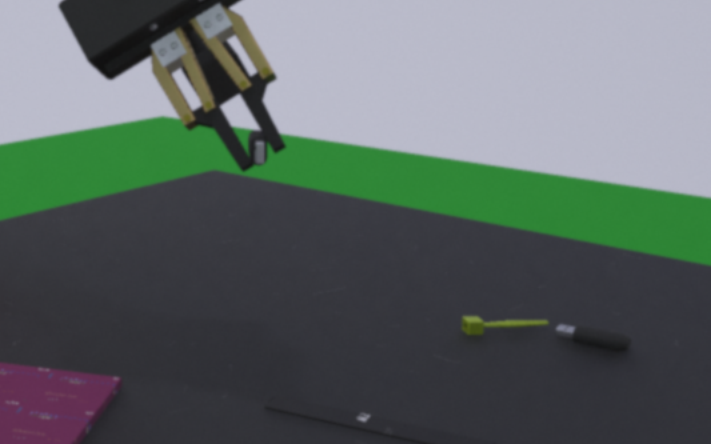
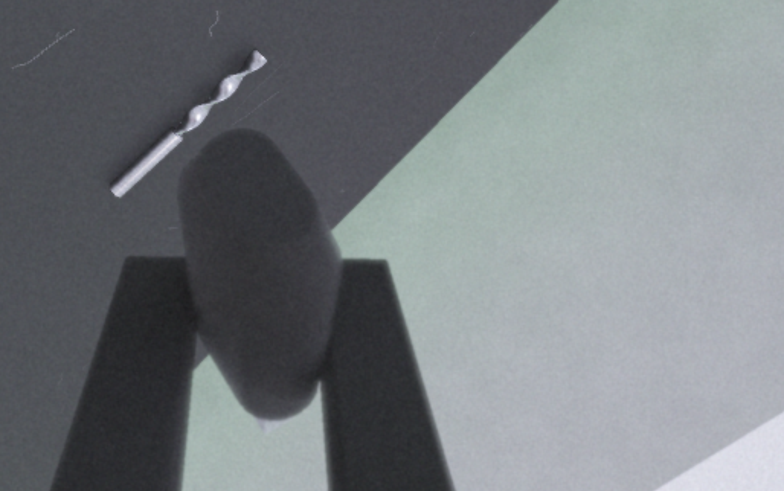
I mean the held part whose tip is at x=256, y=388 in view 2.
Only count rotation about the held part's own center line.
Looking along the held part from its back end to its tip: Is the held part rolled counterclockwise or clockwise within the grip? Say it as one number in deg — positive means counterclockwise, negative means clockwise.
31

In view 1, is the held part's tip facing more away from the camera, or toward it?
toward

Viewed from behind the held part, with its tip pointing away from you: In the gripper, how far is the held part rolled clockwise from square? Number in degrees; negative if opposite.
-31

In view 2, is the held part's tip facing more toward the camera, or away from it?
away

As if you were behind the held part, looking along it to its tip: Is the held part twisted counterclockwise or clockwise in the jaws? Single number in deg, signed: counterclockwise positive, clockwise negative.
31
